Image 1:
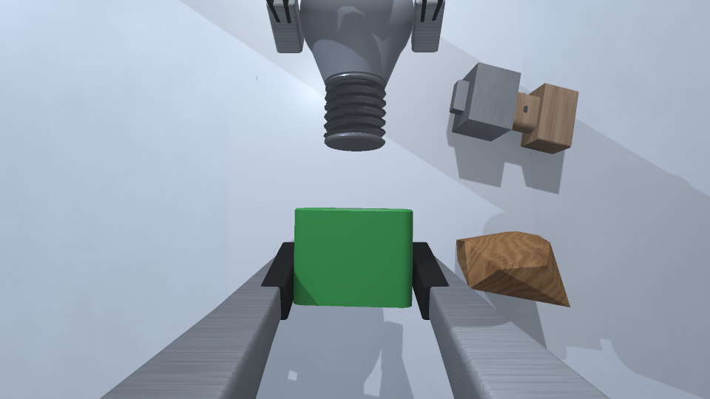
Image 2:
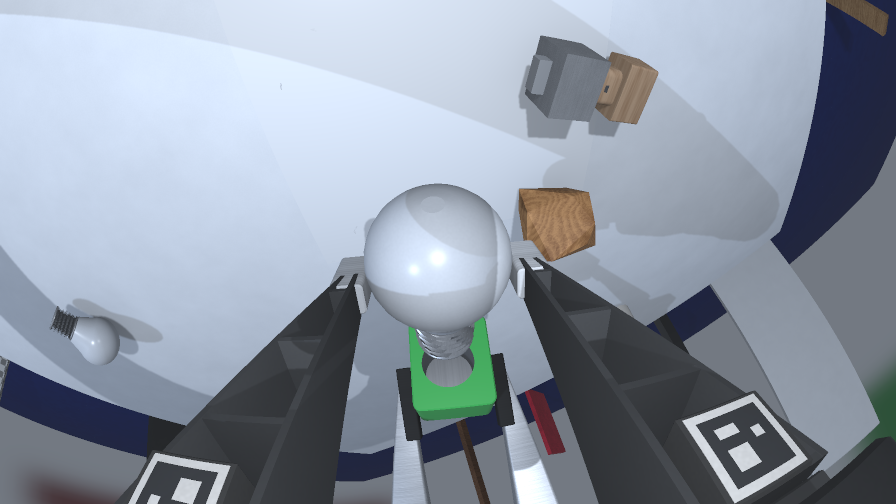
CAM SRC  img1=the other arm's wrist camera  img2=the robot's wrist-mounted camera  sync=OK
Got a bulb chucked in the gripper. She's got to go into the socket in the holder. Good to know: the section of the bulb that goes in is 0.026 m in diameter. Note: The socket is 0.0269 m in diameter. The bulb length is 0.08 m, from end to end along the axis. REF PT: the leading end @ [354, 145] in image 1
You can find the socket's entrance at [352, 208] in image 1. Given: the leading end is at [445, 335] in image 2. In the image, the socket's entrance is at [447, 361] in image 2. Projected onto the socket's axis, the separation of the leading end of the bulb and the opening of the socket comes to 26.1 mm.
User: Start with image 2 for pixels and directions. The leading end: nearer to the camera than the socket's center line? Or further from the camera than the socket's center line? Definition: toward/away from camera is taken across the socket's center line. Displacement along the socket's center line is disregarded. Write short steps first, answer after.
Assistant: Image 2: leading end at [445, 335], socket at [447, 361]
Image 1: leading end at [354, 145], socket at [352, 208]
Let g be the gap along the axis, d the offset away from image 2's camera, and s the offset to the right in image 2
s ≈ 0.1 mm
In image 2 it looks 12.1 mm out along the axis: 0.3 g + 0.95 d = 12.1
In image 1 it looks 26.2 mm out along the axis: 1.0 g + 0.01 d = 26.2
Solving: g = 26.2 mm, d = 4.5 mm
So: further
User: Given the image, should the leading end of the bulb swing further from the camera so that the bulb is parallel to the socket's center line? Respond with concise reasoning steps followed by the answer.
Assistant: If it were straight, the bulb would be seen about 22° from end-on
It's seen about 27° from end-on
Its tail end leans 27 - 22 = 5° further from the camera, so its leading end points nearer to the camera
So: yes
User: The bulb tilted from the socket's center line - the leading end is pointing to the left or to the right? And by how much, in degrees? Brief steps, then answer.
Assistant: Leading end at [445, 335]
50 mm back along its center line: [438, 268]
If it were straight, that would be at [440, 279]
The difference has a component of 0.2 px to the left
At about 2.97 px/mm, that's 0.2 / 2.97 = 0.1 mm
Its tail end leans asin(0.1 / 50) = 0° that way
So: 0°
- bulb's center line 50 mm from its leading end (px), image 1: [356, 29]
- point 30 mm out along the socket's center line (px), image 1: [353, 133]
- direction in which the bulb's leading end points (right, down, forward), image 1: [-0.02, 0.99, -0.11]
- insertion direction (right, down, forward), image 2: [0.03, 0.56, 0.83]
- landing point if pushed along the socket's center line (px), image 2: [447, 353]
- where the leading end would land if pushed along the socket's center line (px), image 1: [353, 208]
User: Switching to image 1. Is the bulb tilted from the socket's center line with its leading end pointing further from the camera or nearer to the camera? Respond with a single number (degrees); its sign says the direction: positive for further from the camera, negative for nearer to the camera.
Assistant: -5
